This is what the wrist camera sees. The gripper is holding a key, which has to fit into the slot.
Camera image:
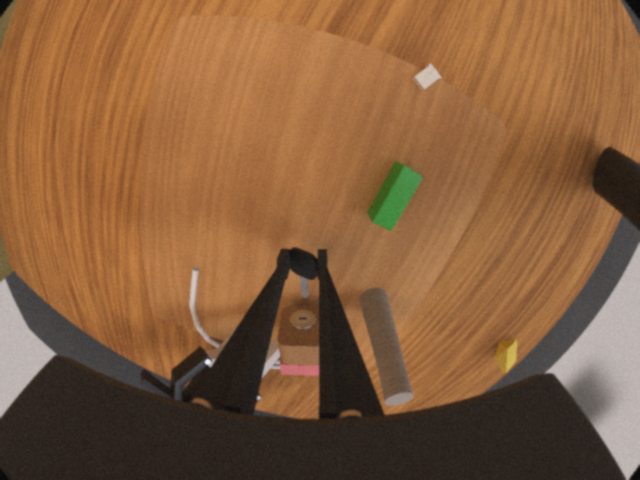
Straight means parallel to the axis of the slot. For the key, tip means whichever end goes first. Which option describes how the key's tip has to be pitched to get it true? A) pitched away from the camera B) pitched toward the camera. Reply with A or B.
B
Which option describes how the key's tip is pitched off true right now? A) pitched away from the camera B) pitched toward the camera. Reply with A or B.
A
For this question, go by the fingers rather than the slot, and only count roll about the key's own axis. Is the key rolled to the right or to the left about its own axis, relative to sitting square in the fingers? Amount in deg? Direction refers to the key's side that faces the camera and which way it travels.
Hard to tell from this view: somewhere between 53° left and 9° left. I'd look again from closer, or from another side.
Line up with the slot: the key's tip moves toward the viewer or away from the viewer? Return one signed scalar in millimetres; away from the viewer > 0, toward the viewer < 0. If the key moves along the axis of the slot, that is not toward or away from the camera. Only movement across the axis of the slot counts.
3.3
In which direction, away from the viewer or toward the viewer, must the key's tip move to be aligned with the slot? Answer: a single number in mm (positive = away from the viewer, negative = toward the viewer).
3.3
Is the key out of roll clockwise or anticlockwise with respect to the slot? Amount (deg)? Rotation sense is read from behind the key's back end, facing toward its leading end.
Can't tell exactly from this view: probably between 62° clockwise and 19° clockwise. I'd look again from closer, or from another side.
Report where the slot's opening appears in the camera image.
(302, 318)
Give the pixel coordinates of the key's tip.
(304, 296)
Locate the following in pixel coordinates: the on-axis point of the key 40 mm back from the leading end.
(302, 258)
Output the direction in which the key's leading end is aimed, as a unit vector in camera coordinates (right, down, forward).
[0.00, 0.78, 0.62]
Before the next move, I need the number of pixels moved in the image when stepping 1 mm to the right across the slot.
1.2
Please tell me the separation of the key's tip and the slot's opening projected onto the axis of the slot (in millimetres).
27.6 mm
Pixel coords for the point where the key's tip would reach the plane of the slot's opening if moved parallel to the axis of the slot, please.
(305, 321)
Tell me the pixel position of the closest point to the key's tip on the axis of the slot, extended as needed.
(301, 294)
